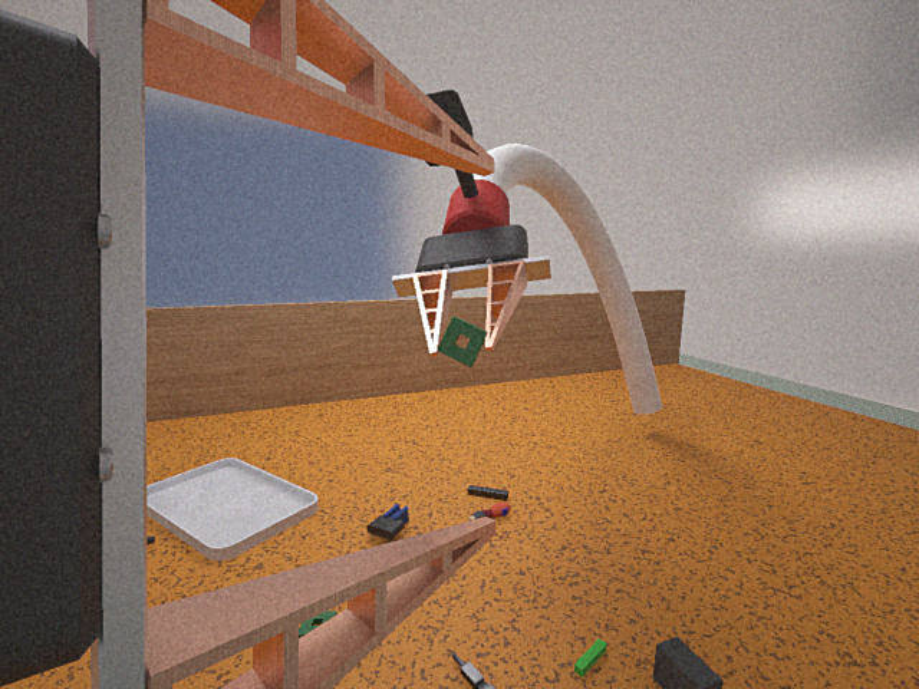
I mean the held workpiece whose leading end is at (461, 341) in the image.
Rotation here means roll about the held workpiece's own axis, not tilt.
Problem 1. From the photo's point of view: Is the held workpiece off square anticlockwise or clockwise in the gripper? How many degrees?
31.6° clockwise

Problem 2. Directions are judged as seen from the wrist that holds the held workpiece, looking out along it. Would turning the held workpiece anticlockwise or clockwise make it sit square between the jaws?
Clockwise

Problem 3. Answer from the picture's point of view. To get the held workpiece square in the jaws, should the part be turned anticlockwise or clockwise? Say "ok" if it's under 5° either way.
Anticlockwise
